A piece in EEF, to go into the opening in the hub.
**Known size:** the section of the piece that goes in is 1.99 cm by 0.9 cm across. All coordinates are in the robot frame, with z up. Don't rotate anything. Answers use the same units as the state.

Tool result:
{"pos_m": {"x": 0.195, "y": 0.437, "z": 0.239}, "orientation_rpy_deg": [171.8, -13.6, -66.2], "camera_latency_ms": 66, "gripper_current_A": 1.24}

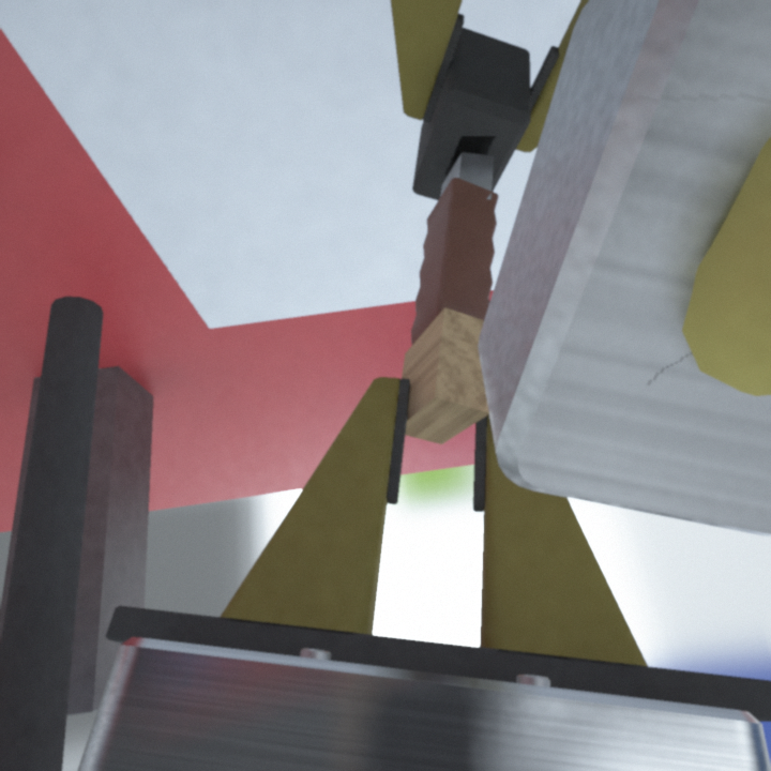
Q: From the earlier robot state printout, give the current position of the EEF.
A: {"x": 0.195, "y": 0.437, "z": 0.239}

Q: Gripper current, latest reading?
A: 1.24 A

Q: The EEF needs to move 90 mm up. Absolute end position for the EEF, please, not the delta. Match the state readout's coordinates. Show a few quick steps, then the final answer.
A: Now at {"x": 0.195, "y": 0.437, "z": 0.239}
Move by {"x": 0.000, "y": 0.000, "z": 0.090}
x: 0.195 + 0.000 = 0.195
y: 0.437 + 0.000 = 0.437
z: 0.239 + 0.090 = 0.329
Final answer: {"x": 0.195, "y": 0.437, "z": 0.329}
